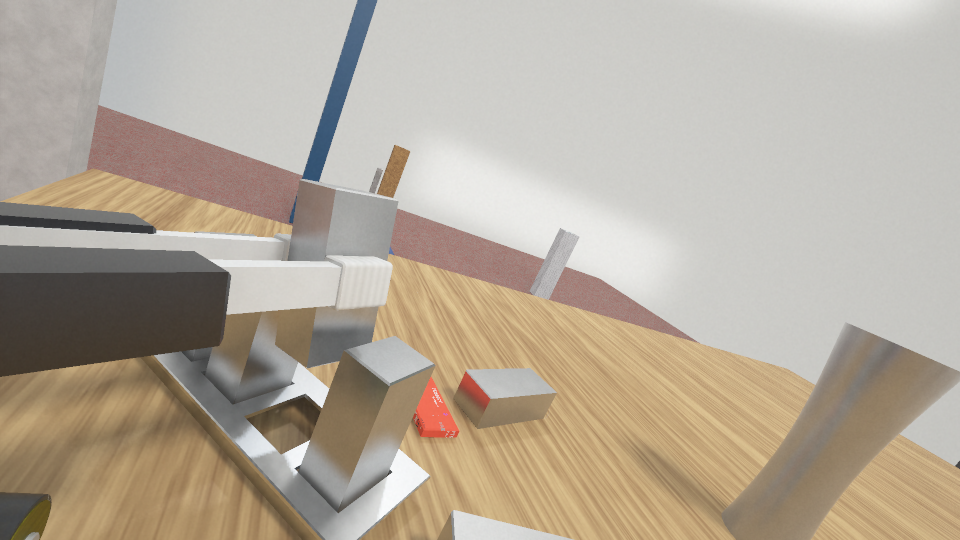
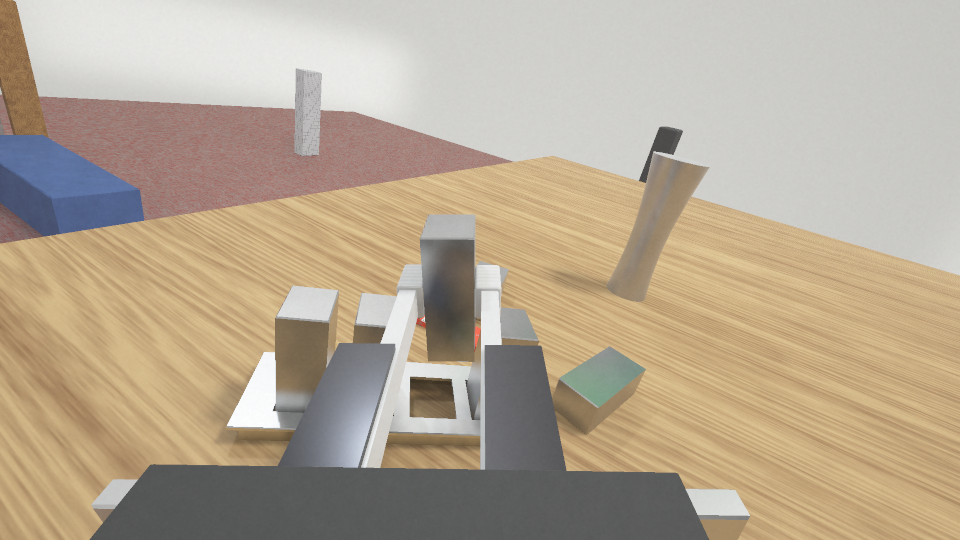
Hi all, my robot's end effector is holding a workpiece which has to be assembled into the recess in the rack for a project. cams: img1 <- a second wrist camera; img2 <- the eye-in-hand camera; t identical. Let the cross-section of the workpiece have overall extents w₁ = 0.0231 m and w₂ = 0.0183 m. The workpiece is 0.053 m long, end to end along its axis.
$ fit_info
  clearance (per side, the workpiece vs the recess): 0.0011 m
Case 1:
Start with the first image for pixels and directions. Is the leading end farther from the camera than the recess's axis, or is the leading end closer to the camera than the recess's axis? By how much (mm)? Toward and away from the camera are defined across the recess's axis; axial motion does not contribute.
4.3 mm closer
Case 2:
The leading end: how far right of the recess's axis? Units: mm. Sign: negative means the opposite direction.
+1.1
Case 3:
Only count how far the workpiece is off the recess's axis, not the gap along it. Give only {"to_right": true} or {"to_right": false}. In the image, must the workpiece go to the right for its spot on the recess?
{"to_right": false}
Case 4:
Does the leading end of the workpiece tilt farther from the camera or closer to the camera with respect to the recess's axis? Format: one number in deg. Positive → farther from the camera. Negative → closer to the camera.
-7
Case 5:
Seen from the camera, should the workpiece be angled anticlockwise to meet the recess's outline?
Yes
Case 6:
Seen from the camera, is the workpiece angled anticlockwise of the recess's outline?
No
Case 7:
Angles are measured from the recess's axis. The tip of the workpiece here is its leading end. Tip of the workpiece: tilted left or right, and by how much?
Right by 9°
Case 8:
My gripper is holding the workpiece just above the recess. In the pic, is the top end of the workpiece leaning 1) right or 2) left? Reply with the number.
2
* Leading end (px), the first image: (323, 351)
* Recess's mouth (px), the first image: (294, 420)
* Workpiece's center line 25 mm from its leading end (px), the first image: (335, 277)
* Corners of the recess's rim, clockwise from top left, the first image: (243, 416), (305, 393), (340, 424), (281, 454)
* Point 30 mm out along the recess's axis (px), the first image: (320, 349)
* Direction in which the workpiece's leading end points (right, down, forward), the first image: [-0.22, 0.96, 0.16]
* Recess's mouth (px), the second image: (432, 396)
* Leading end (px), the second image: (453, 344)
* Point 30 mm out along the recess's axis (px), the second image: (443, 343)
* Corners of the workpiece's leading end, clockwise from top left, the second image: (435, 328), (474, 328), (473, 361), (429, 361)
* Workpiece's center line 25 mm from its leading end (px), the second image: (451, 293)
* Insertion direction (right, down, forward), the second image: [-0.20, 0.88, 0.42]
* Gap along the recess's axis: 32.2 mm
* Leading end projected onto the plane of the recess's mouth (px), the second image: (440, 401)
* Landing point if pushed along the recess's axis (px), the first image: (294, 429)
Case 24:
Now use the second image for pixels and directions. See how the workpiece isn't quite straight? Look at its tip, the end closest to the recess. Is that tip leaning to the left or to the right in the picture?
Right
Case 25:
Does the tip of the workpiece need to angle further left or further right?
Further left
